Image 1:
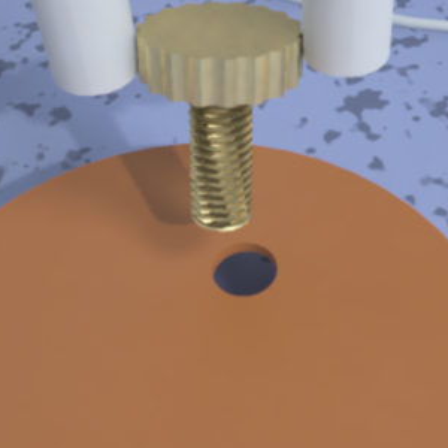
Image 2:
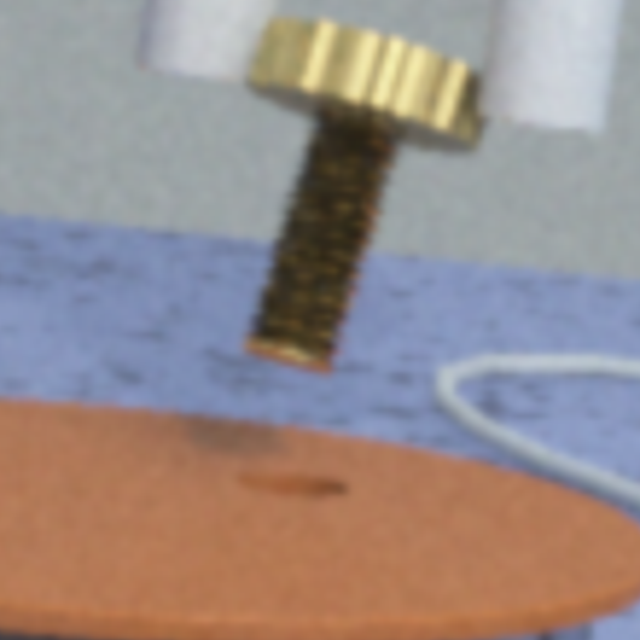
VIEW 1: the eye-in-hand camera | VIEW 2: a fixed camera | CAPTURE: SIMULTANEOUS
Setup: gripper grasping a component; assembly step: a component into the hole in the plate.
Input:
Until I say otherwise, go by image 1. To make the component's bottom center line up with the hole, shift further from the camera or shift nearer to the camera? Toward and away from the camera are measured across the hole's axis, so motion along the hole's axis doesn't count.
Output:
nearer

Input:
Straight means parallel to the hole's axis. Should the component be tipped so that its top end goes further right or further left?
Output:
left

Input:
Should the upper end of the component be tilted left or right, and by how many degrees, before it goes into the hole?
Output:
Left, 6 degrees

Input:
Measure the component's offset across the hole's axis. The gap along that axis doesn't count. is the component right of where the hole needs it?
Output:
no

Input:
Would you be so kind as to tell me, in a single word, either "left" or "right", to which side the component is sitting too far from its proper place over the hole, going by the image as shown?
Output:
left

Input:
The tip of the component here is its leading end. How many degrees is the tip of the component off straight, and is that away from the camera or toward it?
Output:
17°, toward the camera

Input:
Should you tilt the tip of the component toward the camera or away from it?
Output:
away
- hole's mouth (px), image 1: (244, 269)
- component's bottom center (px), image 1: (221, 216)
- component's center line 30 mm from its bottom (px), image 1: (220, 41)
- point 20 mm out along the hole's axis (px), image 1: (236, 193)
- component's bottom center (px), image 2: (286, 361)
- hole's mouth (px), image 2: (292, 484)
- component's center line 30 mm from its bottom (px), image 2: (375, 73)
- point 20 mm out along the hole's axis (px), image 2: (316, 283)
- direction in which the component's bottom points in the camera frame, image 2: [-0.24, 0.93, -0.29]
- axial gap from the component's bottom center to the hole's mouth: 12 mm
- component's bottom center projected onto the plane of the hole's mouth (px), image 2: (272, 476)
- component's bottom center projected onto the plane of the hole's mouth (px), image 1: (227, 258)

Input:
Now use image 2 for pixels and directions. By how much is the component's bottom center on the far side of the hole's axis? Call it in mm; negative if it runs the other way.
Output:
3

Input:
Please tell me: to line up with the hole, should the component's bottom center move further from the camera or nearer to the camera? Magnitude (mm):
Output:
nearer, 3 mm

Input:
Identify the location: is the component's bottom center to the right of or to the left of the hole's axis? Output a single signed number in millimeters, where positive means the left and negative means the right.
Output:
2

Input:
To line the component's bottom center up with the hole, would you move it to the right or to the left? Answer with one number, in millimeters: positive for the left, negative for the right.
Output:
-2
